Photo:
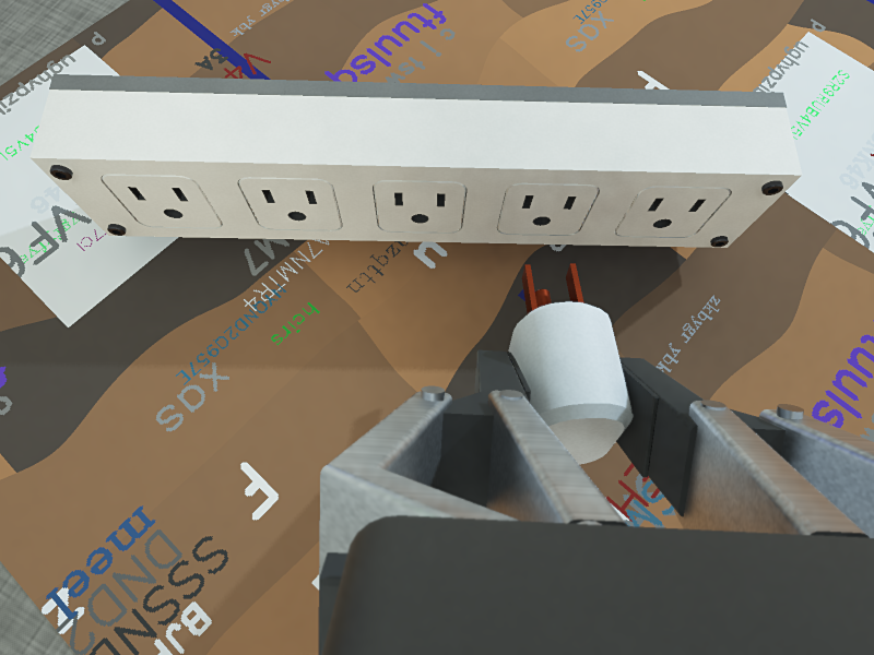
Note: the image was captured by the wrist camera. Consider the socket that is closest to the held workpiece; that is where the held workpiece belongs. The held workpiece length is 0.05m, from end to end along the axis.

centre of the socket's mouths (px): (545, 211)
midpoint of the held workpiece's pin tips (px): (544, 280)
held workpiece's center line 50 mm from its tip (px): (573, 444)
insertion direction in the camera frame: [0.01, -0.94, 0.35]
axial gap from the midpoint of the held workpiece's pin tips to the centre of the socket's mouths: 25.1 mm
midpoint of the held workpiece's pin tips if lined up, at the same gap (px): (550, 285)

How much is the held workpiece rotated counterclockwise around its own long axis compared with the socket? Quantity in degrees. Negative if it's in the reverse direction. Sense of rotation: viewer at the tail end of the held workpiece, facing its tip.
0

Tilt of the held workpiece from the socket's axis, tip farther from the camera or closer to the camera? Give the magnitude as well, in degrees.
farther, 11°

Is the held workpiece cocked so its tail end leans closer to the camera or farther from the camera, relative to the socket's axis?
closer

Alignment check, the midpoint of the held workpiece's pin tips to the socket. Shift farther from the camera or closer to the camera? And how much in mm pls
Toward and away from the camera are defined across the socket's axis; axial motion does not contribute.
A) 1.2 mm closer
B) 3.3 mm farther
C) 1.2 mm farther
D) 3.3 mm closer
B

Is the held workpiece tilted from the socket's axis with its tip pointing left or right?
left

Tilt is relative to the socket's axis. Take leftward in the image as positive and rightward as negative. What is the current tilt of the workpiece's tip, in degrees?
5°

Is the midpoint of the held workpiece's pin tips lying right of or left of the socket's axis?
left

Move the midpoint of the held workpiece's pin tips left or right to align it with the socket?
right
